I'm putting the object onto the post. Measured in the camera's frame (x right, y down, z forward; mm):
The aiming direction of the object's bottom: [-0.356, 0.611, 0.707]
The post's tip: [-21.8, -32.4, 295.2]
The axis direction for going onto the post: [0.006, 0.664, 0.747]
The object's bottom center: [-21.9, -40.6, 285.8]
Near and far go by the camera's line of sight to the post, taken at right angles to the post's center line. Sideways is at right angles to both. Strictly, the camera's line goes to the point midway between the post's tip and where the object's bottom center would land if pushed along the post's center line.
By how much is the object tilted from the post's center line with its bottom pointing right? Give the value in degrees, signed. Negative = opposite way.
-21

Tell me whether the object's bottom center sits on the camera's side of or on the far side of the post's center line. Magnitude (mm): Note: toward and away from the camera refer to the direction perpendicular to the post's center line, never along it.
0.2 mm to the camera's side

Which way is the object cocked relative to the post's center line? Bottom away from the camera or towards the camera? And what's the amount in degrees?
3° away
